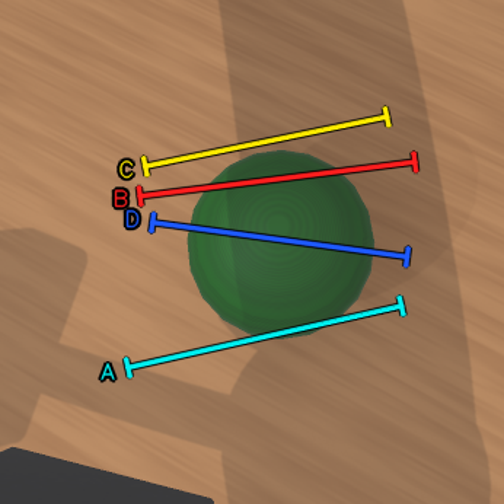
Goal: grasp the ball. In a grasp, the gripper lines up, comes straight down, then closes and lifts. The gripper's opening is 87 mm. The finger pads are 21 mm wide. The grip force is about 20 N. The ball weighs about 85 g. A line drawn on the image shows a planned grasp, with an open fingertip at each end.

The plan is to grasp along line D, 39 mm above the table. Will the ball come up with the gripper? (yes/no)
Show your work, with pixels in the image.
Open fingertips: (152, 222) and (407, 256)
Way in: clear.
The fingers overlap it by 26 mm from their tips.
Width at the pads: 61 mm
Once gripped, the pads press on it about 10° from head-on.
Weight: about 85 g
Center of mass: (281, 243), 1 mm horizontally from the middle of where it's gripped
The pads can hold that.
Answer: yes
